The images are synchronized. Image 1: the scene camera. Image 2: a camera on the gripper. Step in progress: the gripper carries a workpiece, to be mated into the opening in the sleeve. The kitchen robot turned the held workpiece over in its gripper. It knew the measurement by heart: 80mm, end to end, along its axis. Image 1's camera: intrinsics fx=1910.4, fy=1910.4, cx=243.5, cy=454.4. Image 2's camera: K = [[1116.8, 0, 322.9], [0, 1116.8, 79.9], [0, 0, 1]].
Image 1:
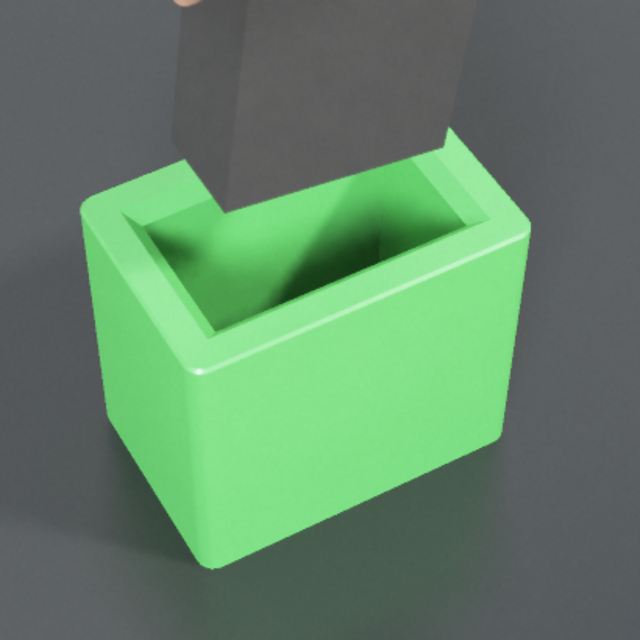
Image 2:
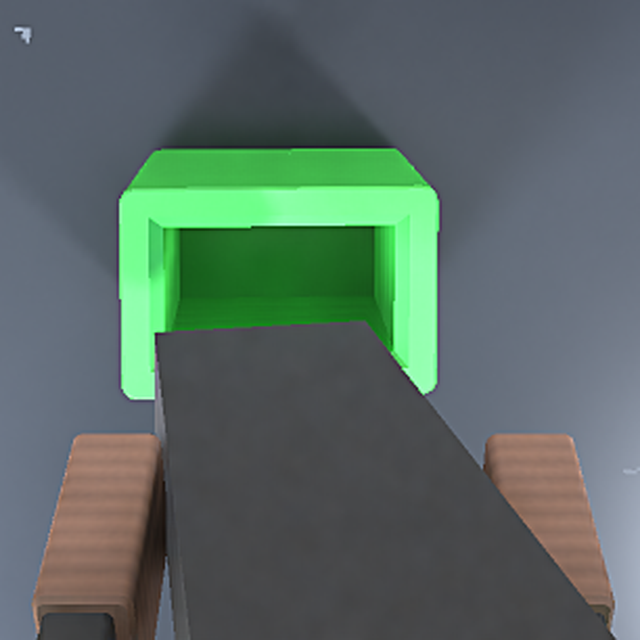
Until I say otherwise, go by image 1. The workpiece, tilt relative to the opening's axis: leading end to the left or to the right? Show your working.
Leading end at (307, 149)
10 mm back along its center line: (318, 80)
If it were straight, that would be at (308, 83)
The difference has a component of 10.1 px to the right
At about 9.15 px/mm, that's 10.1 / 9.15 = 1.1 mm
Its rear end leans asin(1.1 / 10) = 6° that way, so its leading end points to the left
Final answer: Left

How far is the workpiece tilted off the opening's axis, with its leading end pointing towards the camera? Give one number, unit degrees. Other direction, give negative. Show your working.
If it were straight, the workpiece would be seen about 45° from end-on
It's seen about 49° from end-on
Its rear end leans 49 - 45 = 4° further from the camera, so its leading end points nearer to the camera
Final answer: 4

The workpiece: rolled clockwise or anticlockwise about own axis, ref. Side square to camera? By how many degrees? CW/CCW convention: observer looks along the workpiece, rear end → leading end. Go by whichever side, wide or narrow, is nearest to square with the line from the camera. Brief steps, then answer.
Across its leading end, its midline runs from (203, 180) to (407, 120)
Square to the camera, that would run from (191, 132) to (424, 167)
So it's rolled about 35° anticlockwise
Final answer: 35° anticlockwise

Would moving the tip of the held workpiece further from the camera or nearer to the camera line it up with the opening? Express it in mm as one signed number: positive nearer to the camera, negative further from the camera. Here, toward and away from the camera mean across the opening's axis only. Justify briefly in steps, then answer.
Image 1: leading end at (307, 149), opening at (304, 214)
Image 2: leading end at (260, 371), opening at (280, 293)
Let g be the gap along the axis, d the offset away from image 1's camera, and s the offset to the right in image 1
s ≈ 0.4 mm
In image 1 it looks 7.3 mm out along the axis: 0.69 g + 0.73 d = 7.3
In image 2 it looks 10.2 mm out along the axis: 0.26 g - 0.81 d + 0.52 s = 10.2
Solving: g = 17.6 mm, d = -6.7 mm
Final answer: -6.7
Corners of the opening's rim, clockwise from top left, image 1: (141, 215), (386, 116), (467, 214), (214, 321)
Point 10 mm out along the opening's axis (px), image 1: (304, 156)
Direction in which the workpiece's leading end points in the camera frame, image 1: [-0.09, 0.64, 0.76]
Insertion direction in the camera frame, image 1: [0.02, 0.59, 0.81]
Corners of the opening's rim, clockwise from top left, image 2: (161, 230), (396, 227), (396, 355), (163, 359)
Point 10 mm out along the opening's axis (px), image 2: (281, 312)
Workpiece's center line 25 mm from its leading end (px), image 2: (289, 443)
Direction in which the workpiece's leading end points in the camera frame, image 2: [-0.18, -0.07, 0.98]
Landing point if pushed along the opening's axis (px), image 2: (261, 332)
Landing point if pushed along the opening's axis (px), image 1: (307, 254)

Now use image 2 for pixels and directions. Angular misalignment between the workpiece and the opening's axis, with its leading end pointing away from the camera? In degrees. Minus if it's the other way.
0
